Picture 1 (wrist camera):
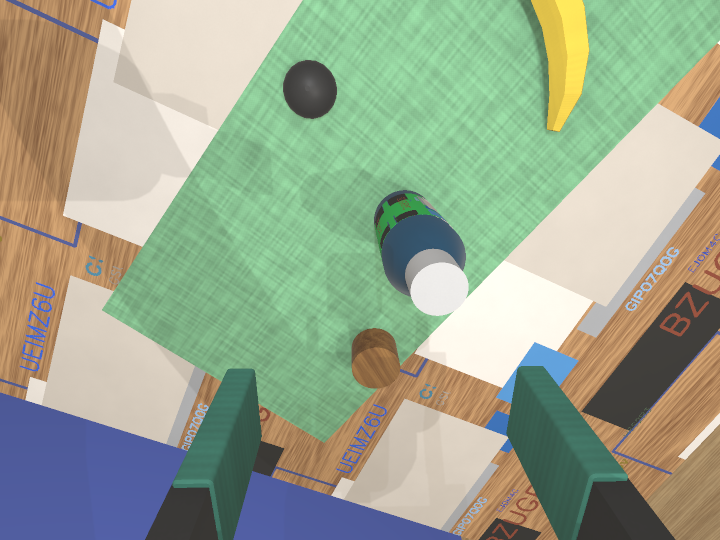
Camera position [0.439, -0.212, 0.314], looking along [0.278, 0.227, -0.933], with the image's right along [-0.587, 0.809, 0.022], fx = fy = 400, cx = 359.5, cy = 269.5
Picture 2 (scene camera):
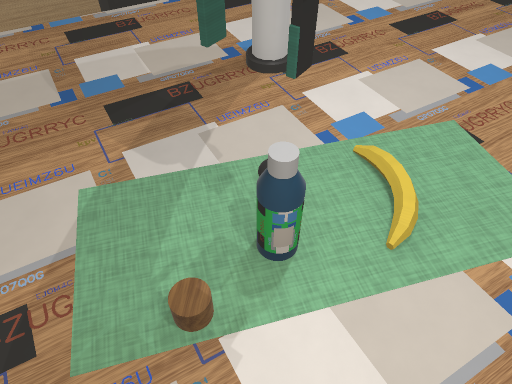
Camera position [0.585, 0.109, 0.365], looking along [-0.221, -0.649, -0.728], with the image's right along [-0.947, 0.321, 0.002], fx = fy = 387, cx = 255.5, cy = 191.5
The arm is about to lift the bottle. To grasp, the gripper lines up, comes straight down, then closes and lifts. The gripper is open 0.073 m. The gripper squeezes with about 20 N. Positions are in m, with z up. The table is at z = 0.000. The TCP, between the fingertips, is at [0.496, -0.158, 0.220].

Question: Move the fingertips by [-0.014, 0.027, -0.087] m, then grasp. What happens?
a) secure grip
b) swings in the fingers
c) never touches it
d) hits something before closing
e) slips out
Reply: a
